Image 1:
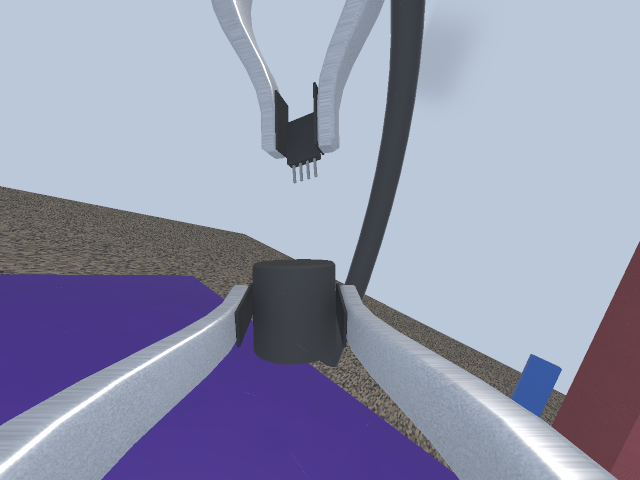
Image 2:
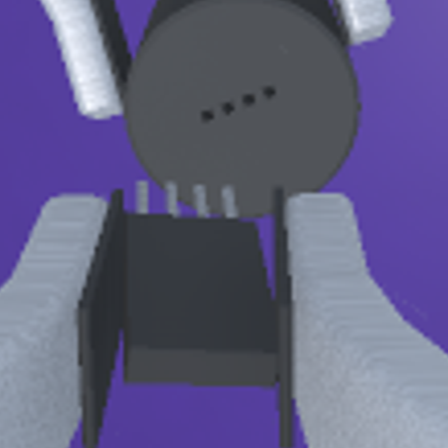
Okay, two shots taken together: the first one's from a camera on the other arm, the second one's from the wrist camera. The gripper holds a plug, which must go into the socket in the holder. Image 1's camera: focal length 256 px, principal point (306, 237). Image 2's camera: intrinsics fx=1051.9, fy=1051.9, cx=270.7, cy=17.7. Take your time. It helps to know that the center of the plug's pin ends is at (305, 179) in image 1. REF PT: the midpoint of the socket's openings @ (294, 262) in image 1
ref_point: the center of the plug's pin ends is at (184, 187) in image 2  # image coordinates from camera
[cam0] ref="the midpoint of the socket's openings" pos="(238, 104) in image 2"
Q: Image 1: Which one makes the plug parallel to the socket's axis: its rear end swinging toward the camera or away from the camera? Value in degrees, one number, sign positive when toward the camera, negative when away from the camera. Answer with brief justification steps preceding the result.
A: Leading end at (305, 179)
30 mm back along its center line: (301, 121)
If it were straight, that would be at (303, 112)
The difference has a component of 7.4 px away from the camera
At about 1.05 px/mm, that's 7.4 / 1.05 = 7.0 mm
Its rear end leans asin(7.0 / 30) = 13° that way, so its leading end points toward the camera
Final answer: +13

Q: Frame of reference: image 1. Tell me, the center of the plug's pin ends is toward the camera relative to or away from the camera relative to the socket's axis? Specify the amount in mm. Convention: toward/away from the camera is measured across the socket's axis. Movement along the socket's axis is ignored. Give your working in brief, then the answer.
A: Image 1: leading end at (305, 179), socket at (294, 262)
Image 2: leading end at (184, 187), socket at (238, 104)
Let g be the gap along the axis, d the offset away from image 1's camera, and s the offset to the right in image 1
s ≈ 5.5 mm
In image 1 it looks 36.3 mm out along the axis: 1.0 g + 0.09 d = 36.3
In image 2 it looks 10.3 mm out along the axis: 0.32 g + 0.89 d + 0.33 s = 10.3
Solving: g = 36.6 mm, d = -3.6 mm
Final answer: Toward, 3.6 mm

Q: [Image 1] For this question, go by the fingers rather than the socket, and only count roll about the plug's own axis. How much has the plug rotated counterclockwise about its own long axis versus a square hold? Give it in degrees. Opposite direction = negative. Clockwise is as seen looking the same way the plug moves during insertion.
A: -10

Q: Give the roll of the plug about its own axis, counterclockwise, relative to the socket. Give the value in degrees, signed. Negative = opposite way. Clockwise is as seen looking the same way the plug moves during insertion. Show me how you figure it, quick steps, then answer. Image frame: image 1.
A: Across its leading end, its midline runs from (293, 183) to (317, 176)
Matched to the socket, that would run from (292, 180) to (318, 179)
So it's rolled about 30° clockwise
Final answer: -30
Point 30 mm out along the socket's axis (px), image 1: (293, 196)
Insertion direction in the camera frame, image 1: [0.02, 1.00, -0.01]
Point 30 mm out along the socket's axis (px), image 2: (237, 178)
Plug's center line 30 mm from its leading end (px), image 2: (203, 365)
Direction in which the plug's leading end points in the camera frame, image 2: [-0.13, -0.43, 0.89]
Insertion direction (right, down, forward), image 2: [-0.02, -0.24, 0.97]
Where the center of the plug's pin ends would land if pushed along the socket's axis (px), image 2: (198, 94)
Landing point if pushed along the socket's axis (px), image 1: (306, 262)

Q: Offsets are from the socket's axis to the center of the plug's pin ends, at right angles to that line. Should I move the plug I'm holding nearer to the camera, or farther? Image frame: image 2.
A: I should move it farther.

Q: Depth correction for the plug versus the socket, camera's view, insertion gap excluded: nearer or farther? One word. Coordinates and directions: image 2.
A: farther

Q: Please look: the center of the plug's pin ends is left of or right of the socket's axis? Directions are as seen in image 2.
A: Left

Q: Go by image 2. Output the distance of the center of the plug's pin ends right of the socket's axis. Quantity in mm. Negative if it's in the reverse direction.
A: -6.5
